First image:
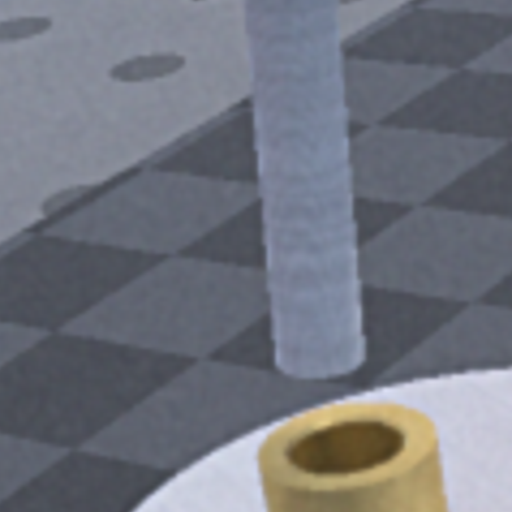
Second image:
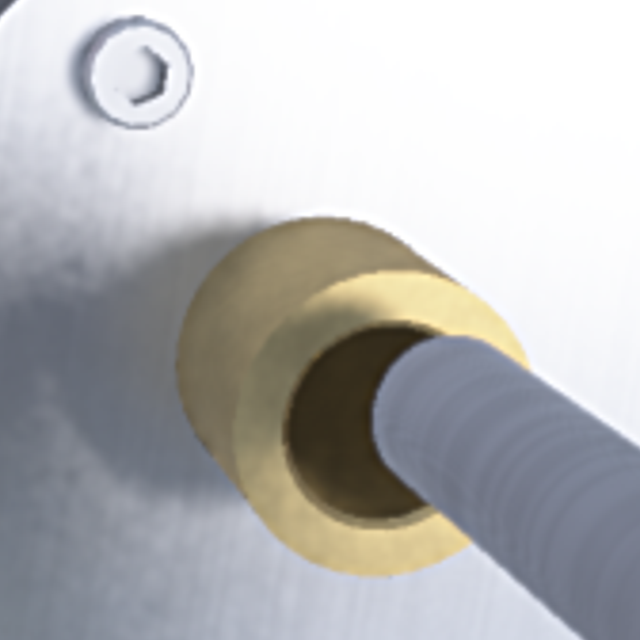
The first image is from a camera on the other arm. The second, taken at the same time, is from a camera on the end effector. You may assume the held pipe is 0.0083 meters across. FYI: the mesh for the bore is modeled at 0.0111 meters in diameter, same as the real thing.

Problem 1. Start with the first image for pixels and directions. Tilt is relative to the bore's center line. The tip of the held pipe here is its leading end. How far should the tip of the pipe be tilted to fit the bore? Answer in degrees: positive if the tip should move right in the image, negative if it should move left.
+4°

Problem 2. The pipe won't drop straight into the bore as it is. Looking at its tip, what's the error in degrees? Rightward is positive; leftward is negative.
-4°

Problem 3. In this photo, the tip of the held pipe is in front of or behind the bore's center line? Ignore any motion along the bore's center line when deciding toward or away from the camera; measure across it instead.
Behind

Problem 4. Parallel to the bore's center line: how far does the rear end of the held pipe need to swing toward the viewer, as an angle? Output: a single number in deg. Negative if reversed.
1
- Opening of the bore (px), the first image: (346, 444)
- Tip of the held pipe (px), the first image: (320, 359)
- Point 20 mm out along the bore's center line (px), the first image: (315, 253)
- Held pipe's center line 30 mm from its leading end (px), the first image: (294, 57)
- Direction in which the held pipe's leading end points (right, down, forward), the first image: [0.06, 0.91, 0.40]
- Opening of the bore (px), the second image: (387, 425)
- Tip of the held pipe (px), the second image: (448, 412)
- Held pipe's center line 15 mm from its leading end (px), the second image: (580, 515)
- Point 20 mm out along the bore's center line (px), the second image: (519, 553)
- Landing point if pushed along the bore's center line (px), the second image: (401, 370)
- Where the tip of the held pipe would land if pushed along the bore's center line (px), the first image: (332, 432)

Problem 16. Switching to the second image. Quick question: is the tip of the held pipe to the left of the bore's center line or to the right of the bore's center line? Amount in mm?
Right, 0.7 mm

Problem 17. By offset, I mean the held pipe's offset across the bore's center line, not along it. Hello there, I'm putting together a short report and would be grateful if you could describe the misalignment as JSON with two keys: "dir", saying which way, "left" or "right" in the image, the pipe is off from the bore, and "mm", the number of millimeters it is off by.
{"dir": "right", "mm": 0.7}

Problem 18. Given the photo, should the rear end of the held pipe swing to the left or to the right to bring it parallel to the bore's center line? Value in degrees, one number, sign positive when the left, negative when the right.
4

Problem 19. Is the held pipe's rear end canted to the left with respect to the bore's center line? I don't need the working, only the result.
No
